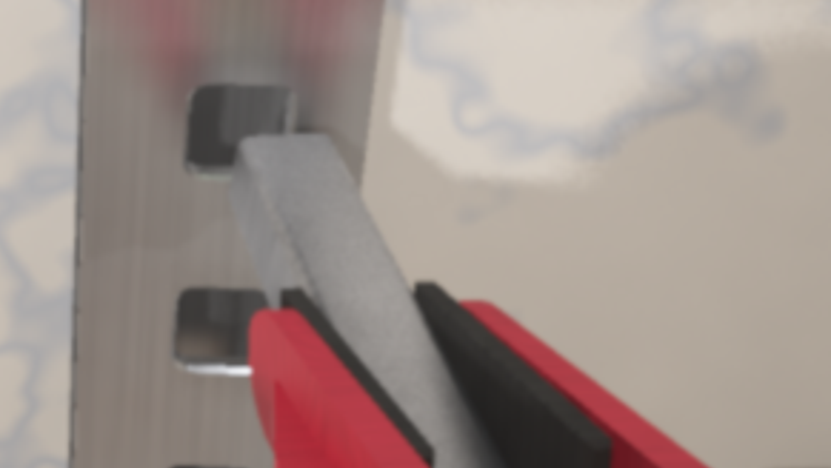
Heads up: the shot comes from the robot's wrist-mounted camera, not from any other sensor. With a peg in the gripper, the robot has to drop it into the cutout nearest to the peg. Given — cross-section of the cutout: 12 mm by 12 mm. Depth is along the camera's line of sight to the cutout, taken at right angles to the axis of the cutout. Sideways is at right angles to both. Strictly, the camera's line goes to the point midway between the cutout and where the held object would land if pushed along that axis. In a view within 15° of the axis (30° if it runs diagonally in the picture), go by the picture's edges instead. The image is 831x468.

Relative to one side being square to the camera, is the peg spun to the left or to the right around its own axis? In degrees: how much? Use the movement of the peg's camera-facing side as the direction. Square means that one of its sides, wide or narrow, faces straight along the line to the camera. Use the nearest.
26 degrees right
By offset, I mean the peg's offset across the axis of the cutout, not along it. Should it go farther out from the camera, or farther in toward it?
Farther in toward the camera, 4.6 mm.
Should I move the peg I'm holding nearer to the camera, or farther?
I should move it nearer.
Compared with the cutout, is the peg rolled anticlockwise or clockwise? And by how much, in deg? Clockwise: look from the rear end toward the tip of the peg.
0 degrees
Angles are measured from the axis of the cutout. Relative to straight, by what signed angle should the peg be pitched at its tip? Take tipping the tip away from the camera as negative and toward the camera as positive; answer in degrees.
-17°
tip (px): (278, 168)
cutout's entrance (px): (239, 133)
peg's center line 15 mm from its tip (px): (324, 268)
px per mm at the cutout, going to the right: 8.5
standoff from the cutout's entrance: 2.8 mm
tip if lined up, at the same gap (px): (244, 144)
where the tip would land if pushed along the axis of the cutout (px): (272, 156)
